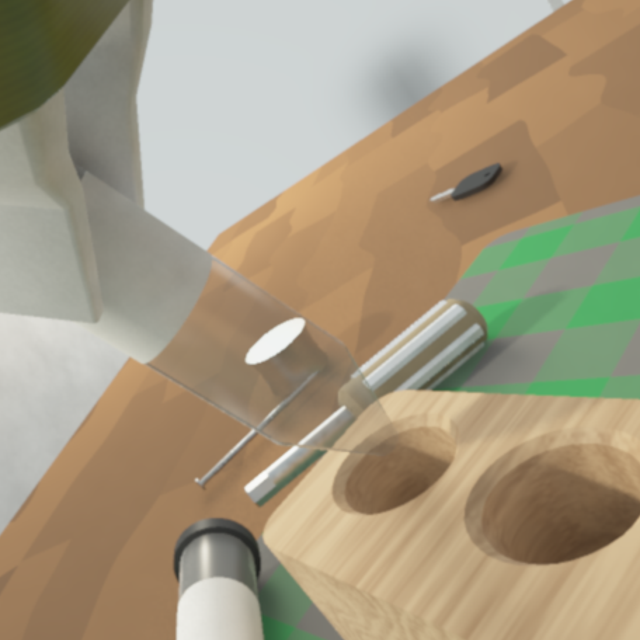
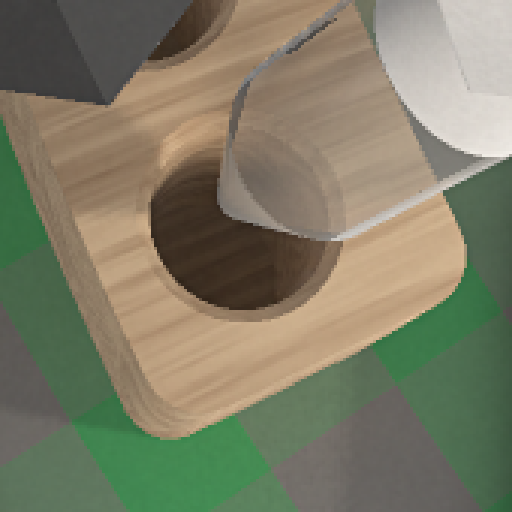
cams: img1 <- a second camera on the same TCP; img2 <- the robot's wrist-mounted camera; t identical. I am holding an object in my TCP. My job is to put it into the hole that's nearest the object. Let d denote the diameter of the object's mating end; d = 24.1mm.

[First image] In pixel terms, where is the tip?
(388, 442)
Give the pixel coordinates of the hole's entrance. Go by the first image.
(392, 461)
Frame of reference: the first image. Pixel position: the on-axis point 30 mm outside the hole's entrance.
(312, 353)
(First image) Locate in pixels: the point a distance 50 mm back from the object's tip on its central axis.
(190, 318)
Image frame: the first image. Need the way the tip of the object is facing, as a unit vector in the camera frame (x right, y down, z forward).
[0.82, 0.51, 0.25]
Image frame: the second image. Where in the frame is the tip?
(236, 197)
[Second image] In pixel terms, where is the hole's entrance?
(241, 214)
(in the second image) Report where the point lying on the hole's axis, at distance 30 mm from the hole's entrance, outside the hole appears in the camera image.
(278, 155)
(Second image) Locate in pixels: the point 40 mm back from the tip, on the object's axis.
(397, 92)
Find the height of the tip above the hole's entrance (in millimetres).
4.9 mm
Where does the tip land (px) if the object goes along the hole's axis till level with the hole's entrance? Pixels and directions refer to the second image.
(231, 206)
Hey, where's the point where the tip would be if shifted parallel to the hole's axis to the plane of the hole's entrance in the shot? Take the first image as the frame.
(400, 459)
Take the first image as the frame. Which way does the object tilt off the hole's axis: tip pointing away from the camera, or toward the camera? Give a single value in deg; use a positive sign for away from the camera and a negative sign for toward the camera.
+6
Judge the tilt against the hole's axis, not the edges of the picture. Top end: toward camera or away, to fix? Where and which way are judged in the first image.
away
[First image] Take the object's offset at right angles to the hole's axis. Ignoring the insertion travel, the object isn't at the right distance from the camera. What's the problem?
It's too close to the camera.
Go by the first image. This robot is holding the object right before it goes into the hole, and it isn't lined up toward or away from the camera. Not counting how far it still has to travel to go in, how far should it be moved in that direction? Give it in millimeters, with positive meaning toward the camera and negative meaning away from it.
-1.0 mm
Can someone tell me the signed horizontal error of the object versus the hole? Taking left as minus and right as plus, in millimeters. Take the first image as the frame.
+1.5 mm
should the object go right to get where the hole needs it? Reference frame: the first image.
no
